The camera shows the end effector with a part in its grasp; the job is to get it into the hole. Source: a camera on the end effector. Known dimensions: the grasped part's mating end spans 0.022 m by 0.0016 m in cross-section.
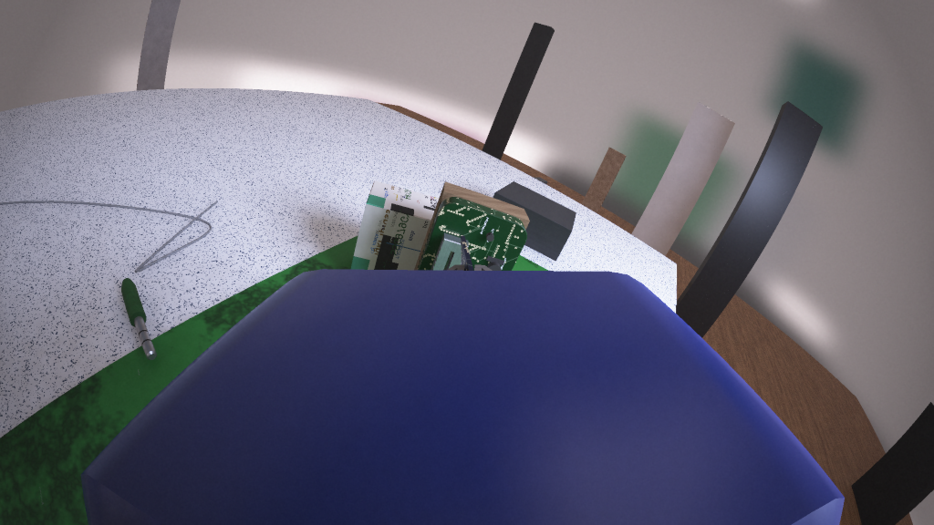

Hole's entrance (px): (445, 269)
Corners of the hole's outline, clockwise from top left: (450, 251), (454, 252), (441, 286), (437, 285)
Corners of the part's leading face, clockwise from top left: (460, 235), (464, 235), (465, 282), (461, 282)
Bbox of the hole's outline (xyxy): [437, 251, 454, 286]
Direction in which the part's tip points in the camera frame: [-0.10, -0.43, 0.90]
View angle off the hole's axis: 31°
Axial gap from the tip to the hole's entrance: 30.9 mm
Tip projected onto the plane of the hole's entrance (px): (461, 229)
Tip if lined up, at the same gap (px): (444, 304)

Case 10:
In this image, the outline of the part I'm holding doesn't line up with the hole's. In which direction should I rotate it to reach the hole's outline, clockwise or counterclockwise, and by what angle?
Clockwise, 21°.

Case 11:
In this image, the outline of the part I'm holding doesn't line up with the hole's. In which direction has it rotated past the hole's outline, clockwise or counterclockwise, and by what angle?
Counterclockwise, 21°.

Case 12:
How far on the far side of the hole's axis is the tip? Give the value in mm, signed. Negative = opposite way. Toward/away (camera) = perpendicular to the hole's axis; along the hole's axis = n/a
-23.5

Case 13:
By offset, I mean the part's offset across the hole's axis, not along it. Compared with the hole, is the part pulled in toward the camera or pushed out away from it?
Pulled in

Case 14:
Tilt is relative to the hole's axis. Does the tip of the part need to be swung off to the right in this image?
Yes.

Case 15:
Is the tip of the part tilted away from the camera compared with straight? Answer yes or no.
yes
